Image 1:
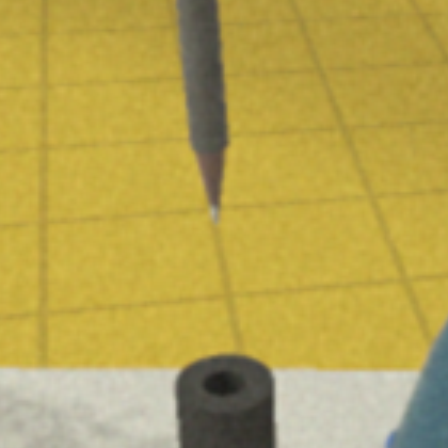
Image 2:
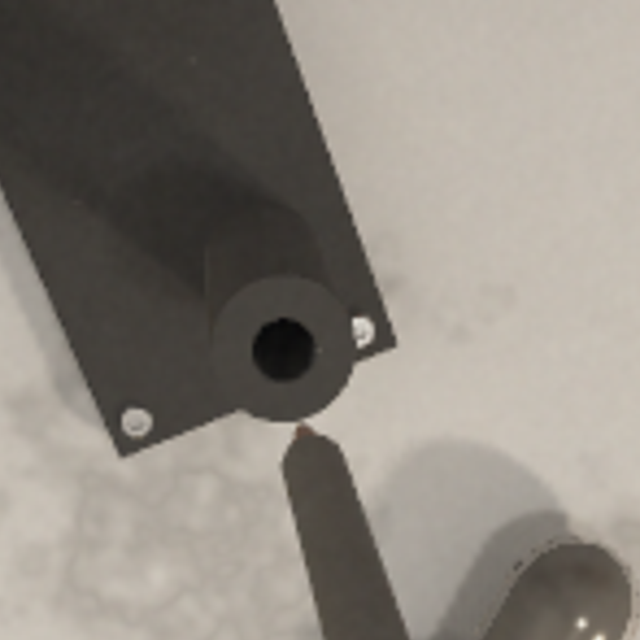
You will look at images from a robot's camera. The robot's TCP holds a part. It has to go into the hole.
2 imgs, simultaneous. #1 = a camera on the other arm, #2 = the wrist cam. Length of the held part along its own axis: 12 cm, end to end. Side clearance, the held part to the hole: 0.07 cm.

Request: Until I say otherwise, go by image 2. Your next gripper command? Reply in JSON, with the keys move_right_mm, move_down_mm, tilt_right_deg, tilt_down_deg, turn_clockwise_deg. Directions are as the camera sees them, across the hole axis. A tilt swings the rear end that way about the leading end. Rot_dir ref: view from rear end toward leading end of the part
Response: {"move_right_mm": 0.0, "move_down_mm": 0.1, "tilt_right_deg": -1, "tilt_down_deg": -1, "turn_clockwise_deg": 0}

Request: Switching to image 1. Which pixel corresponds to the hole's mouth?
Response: [224, 382]

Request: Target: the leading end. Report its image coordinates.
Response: [216, 222]

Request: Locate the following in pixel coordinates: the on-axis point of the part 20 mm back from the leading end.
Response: [208, 127]

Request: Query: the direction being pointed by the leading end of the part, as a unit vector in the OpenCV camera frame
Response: [-0.01, 0.85, 0.53]

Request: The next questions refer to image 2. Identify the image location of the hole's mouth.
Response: [283, 350]

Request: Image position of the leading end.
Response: [300, 423]

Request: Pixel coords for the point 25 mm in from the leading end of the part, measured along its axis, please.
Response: [321, 490]

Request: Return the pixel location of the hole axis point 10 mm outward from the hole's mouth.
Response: [287, 368]

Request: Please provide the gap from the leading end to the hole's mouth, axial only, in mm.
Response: 37.4

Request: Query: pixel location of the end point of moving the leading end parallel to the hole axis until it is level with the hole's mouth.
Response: [283, 350]

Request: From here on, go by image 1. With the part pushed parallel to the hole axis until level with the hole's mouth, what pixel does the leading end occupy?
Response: [224, 382]
